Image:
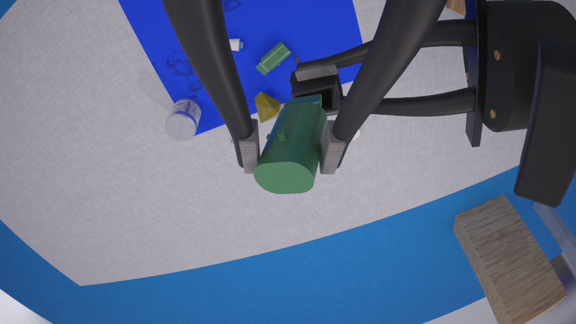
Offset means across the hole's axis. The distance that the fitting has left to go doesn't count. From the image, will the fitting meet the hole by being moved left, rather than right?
No

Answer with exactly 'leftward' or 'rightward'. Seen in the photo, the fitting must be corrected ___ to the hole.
rightward

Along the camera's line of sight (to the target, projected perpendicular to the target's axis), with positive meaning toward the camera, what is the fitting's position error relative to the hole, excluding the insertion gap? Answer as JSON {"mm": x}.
{"mm": 5.0}

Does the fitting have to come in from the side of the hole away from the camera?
No

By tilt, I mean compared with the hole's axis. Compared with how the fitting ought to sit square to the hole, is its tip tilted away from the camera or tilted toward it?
Toward it

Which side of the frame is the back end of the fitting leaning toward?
Left
